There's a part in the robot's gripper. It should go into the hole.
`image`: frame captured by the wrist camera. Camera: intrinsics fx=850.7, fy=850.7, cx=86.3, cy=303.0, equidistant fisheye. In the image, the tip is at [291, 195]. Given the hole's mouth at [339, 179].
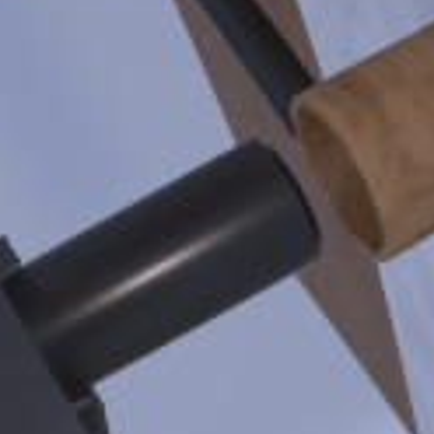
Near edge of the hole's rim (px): [358, 169]
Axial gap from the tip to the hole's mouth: 11 mm
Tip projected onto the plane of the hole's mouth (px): [334, 171]

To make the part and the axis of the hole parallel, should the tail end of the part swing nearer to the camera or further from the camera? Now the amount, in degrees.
0 degrees

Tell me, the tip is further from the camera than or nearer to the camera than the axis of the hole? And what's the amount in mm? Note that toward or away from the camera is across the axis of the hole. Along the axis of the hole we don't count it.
Hard to tell from this view: somewhere between 12 mm nearer and 2 mm further. I'd look again from closer, or from another side.
